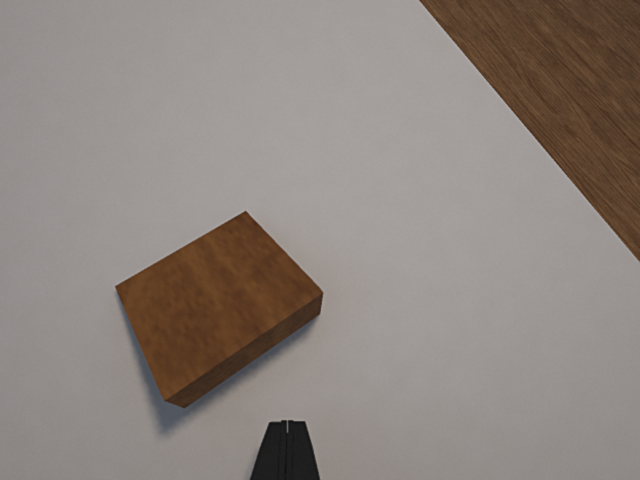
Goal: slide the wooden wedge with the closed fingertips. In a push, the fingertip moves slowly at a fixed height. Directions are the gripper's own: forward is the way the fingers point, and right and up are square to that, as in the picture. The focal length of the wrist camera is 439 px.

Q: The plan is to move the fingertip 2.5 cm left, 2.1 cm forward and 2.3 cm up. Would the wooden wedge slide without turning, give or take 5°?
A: No.

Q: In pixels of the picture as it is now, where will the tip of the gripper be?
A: (212, 326)

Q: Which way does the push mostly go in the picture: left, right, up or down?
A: up

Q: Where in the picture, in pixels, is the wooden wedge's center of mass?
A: (224, 309)

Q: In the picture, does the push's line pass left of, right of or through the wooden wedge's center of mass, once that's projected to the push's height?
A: Left of it
